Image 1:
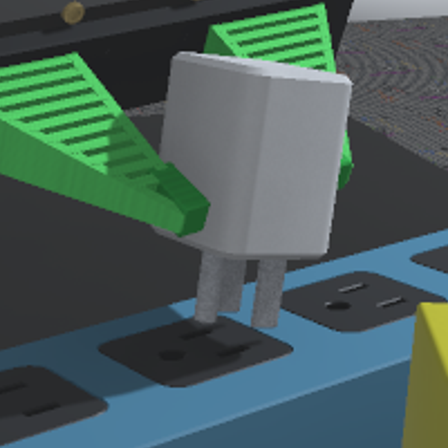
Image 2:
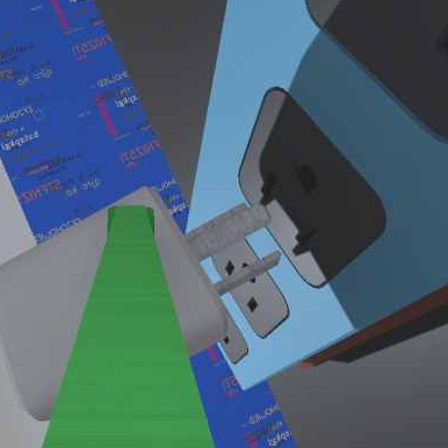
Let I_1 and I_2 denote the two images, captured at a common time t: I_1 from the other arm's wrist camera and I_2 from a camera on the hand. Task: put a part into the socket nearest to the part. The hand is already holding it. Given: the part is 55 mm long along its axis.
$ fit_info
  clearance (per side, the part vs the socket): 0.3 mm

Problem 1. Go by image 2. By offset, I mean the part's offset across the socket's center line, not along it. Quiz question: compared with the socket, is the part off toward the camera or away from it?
Away from it

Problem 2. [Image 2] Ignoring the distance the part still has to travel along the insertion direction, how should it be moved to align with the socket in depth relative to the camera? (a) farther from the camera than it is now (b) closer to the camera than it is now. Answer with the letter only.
b

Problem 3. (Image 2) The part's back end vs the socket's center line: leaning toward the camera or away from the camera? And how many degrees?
away, 11 degrees

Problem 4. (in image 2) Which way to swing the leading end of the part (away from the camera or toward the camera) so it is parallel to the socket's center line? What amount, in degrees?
away, 11 degrees

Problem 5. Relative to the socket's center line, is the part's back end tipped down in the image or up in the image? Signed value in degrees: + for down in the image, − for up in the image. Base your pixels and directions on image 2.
4
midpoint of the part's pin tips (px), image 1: (226, 320)
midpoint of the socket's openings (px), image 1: (194, 348)
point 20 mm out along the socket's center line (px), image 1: (192, 257)
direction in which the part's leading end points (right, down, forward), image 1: [-0.13, 0.98, 0.13]
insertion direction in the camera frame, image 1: [0.02, 0.97, 0.26]
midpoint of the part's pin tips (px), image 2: (263, 223)
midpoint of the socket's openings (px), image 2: (294, 196)
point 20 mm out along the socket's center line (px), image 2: (202, 237)
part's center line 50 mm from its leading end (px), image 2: (51, 339)
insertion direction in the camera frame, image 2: [0.91, -0.39, 0.16]
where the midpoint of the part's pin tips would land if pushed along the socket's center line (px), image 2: (281, 215)
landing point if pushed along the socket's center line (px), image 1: (226, 339)

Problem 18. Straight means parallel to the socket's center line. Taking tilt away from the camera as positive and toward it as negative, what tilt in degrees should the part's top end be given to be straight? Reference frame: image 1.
-7°

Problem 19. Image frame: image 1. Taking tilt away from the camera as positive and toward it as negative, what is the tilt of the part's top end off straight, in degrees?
+7°
